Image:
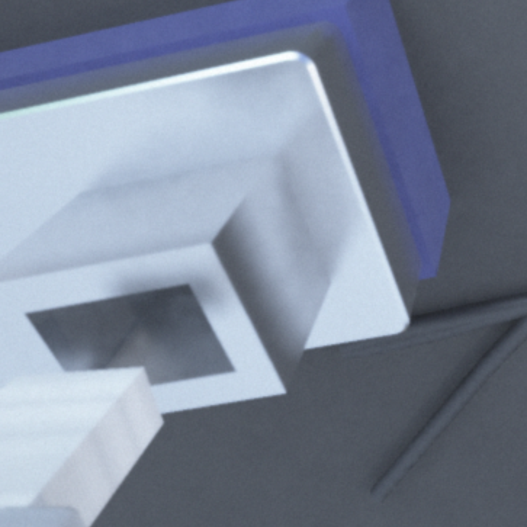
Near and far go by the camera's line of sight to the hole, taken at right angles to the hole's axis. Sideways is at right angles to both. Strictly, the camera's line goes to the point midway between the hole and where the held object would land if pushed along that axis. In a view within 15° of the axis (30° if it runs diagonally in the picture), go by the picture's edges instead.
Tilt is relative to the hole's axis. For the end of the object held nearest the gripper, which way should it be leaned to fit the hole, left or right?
right
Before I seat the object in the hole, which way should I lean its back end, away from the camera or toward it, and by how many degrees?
Away from the camera, by 3.0 degrees.
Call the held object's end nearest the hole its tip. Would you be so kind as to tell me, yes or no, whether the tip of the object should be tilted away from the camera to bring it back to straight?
No
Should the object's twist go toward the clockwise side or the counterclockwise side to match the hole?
counterclockwise
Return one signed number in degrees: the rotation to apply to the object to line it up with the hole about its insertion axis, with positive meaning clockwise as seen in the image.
-6.3
